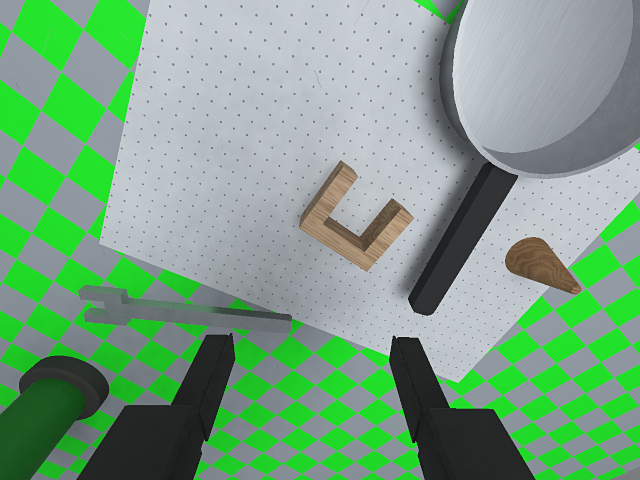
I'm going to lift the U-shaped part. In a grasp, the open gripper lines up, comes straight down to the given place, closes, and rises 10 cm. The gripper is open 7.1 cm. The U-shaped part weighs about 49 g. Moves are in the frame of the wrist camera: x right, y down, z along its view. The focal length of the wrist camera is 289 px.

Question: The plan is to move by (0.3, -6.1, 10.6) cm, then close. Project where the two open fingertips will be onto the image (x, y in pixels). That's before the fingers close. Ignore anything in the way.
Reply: (276, 223) and (363, 225)

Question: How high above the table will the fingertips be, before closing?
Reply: 3.9 cm

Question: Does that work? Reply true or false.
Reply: false

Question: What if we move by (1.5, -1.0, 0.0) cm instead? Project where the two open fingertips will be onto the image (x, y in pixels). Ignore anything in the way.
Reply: (267, 324) and (423, 326)

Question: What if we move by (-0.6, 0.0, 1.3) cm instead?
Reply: (229, 336) and (371, 338)
